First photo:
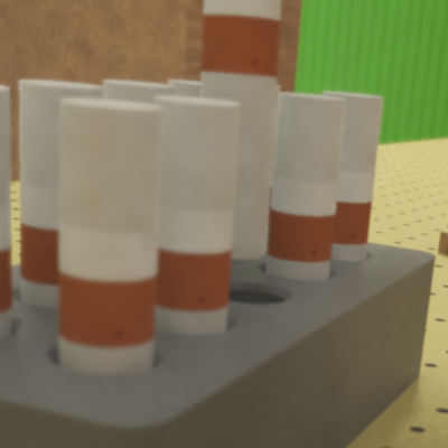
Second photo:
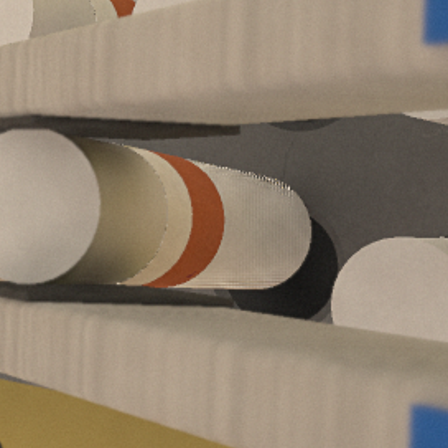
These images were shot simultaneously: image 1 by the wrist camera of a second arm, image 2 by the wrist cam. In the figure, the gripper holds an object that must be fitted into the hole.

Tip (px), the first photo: (230, 254)
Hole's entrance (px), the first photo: (248, 292)
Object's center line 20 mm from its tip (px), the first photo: (236, 129)
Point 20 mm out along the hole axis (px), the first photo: (257, 170)
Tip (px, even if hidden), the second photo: (257, 232)
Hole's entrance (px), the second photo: (276, 266)
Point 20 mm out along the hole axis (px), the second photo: (205, 268)
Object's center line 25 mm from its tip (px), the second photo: (173, 222)
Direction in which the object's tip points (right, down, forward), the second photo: [0.51, 0.07, 0.85]
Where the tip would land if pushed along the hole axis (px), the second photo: (276, 232)
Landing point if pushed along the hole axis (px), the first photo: (228, 289)
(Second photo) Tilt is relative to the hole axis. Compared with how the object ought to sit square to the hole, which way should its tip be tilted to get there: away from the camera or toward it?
Toward it
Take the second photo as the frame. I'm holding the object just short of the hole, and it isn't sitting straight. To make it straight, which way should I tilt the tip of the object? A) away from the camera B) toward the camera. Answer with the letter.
B
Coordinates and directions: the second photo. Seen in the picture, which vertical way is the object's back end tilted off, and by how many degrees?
Up, 2°
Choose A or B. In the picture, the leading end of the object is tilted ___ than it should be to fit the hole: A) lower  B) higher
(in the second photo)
A
